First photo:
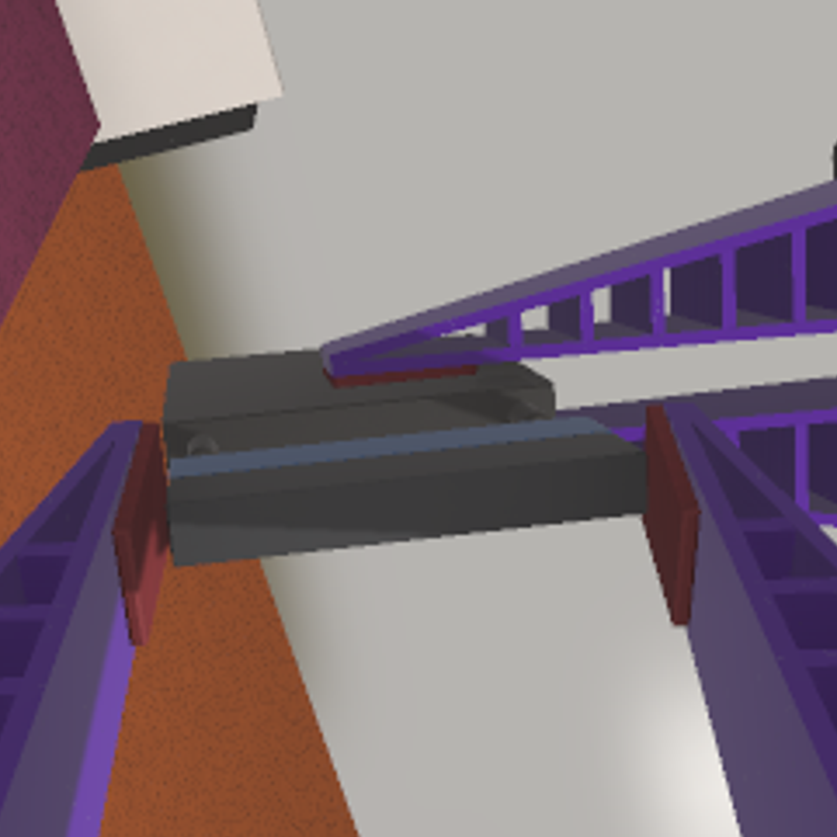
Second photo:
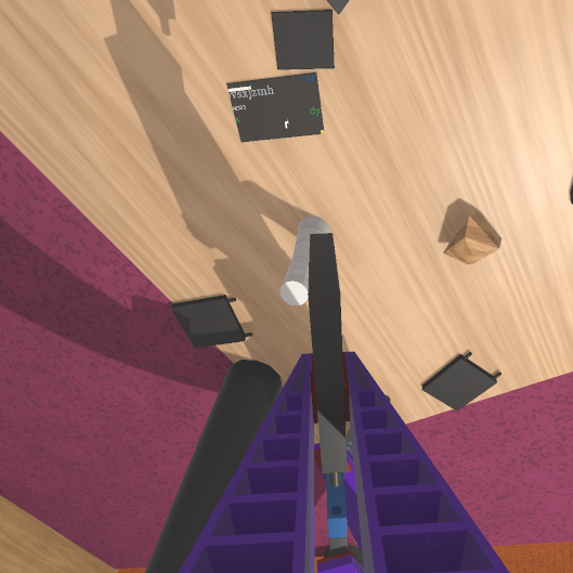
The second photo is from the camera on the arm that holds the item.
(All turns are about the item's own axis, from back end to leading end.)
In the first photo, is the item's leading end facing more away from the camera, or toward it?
Toward

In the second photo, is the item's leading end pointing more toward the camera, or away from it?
Away
